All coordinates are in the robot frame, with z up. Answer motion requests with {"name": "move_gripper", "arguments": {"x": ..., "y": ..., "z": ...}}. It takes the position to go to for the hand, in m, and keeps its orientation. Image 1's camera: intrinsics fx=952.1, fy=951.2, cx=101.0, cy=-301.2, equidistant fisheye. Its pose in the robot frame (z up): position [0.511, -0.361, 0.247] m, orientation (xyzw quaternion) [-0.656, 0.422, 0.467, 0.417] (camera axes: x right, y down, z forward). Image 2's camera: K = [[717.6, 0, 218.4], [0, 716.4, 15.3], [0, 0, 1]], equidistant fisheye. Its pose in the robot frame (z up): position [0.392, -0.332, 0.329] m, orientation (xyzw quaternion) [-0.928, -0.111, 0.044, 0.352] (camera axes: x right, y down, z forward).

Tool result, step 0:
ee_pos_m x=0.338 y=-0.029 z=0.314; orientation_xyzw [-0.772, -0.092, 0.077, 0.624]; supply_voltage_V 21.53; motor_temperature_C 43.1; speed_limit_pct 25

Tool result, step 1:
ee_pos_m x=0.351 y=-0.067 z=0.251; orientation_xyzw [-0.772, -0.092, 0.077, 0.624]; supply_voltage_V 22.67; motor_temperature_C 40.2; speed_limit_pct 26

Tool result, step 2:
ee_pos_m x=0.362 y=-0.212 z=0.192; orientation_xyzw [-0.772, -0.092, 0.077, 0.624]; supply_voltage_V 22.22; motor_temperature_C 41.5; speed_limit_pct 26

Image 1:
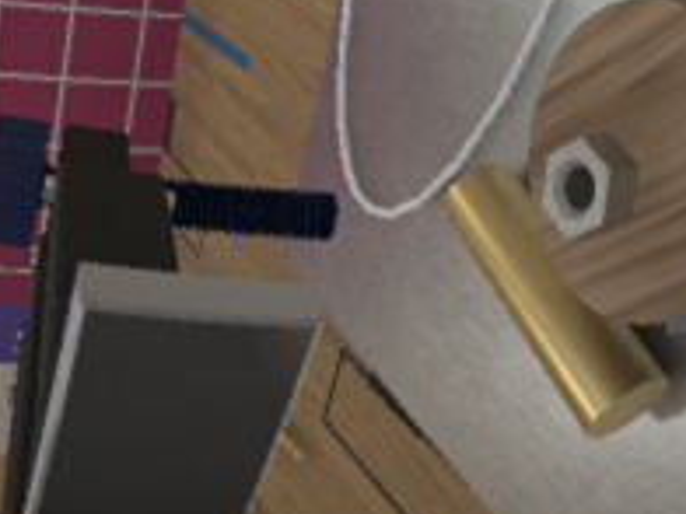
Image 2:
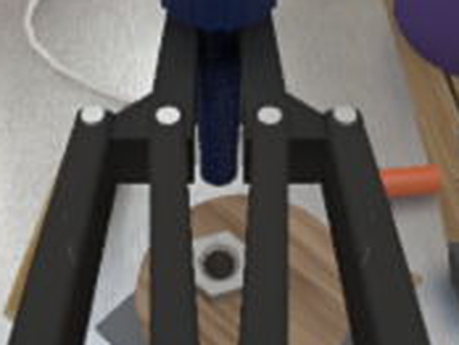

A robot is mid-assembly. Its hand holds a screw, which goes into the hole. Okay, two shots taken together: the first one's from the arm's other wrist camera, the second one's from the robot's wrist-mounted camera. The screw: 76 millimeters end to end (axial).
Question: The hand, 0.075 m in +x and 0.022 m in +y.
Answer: {"name": "move_gripper", "arguments": {"x": 0.437, "y": -0.190, "z": 0.192}}
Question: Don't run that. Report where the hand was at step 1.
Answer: x=0.351 y=-0.067 z=0.251
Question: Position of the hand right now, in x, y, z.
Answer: x=0.362 y=-0.212 z=0.192
